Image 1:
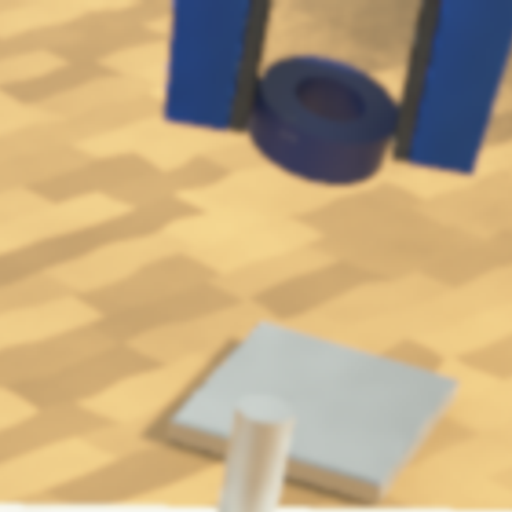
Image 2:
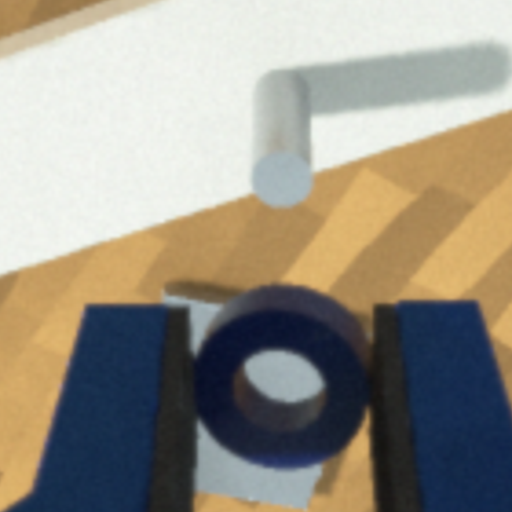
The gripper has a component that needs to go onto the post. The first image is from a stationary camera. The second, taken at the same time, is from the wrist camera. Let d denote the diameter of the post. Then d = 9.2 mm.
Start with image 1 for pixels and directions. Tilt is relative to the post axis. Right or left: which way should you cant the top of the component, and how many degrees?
Left, 8 degrees
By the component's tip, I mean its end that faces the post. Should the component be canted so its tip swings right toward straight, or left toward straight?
Right
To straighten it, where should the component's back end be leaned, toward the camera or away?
It should be leaned away from the camera.
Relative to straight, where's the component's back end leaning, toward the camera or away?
It's leaning toward the camera.
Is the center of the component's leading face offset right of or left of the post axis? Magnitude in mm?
left, 0.4 mm
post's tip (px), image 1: [265, 408]
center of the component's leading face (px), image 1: [314, 142]
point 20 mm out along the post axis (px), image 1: [288, 290]
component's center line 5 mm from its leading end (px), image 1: [325, 113]
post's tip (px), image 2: [282, 180]
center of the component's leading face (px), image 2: [287, 362]
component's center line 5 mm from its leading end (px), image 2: [281, 382]
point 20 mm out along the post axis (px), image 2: [282, 256]
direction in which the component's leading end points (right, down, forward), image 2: [0.13, -0.49, 0.86]
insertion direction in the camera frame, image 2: [-0.01, -0.65, 0.76]
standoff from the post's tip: 43.6 mm
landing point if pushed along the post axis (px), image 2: [284, 177]
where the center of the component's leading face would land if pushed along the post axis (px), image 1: [263, 409]
